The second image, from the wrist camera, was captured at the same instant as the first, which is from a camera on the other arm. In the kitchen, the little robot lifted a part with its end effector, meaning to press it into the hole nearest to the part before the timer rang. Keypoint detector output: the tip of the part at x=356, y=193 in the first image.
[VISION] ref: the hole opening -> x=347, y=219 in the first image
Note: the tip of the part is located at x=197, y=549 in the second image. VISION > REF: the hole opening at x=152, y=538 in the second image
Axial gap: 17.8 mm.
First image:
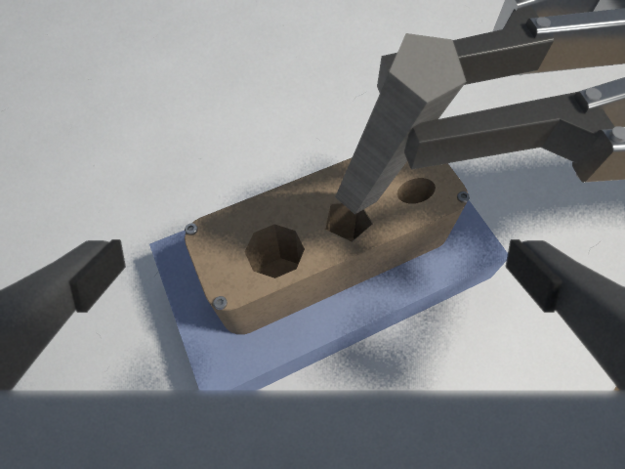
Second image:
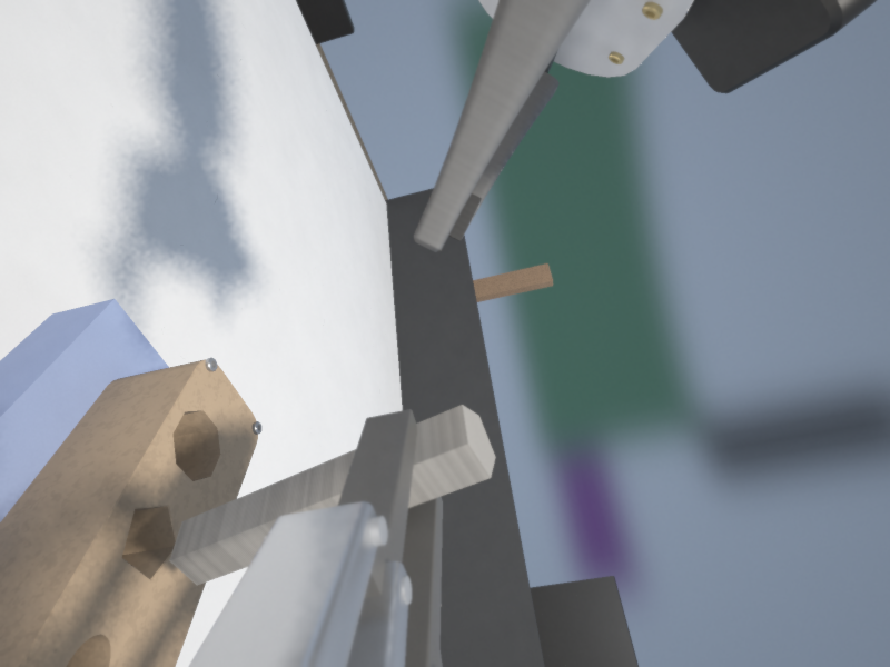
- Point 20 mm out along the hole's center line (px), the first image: x=350, y=199
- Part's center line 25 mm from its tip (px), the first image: x=366, y=174
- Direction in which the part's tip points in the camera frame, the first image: [-0.09, 0.22, 0.97]
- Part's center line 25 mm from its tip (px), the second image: x=254, y=527
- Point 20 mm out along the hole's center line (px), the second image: x=204, y=529
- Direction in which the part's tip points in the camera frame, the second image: [-0.87, 0.41, 0.26]
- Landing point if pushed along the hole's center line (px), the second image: x=150, y=557
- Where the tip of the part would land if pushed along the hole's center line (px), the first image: x=353, y=211
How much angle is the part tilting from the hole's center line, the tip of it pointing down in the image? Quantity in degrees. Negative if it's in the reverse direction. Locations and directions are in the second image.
9
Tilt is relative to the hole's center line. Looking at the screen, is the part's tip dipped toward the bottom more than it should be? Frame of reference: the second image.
Yes
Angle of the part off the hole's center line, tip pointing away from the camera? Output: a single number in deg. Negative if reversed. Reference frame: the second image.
12
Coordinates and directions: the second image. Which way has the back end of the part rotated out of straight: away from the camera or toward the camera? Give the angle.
Toward the camera, 12°
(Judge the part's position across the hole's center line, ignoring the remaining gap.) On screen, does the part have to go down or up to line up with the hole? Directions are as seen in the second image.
Up
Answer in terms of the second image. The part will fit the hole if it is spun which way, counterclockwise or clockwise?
counterclockwise
